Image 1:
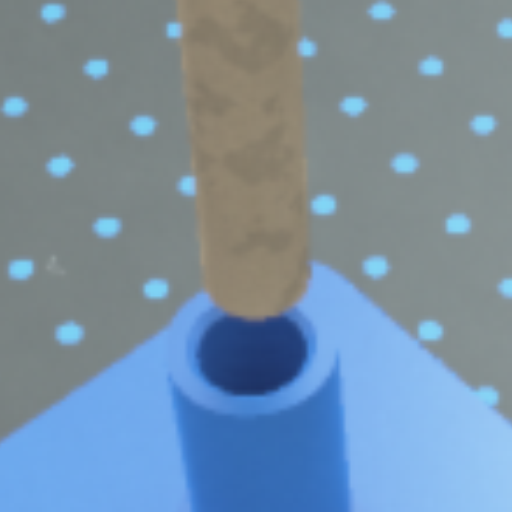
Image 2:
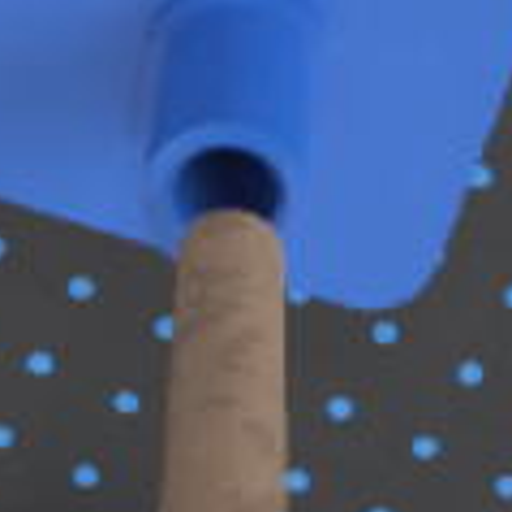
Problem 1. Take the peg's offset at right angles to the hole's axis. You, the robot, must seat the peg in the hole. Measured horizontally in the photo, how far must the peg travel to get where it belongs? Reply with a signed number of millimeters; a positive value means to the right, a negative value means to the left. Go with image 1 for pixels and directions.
-1.1 mm
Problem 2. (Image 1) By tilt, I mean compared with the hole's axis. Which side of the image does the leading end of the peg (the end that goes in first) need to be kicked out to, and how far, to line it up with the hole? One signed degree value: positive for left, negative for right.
-2°
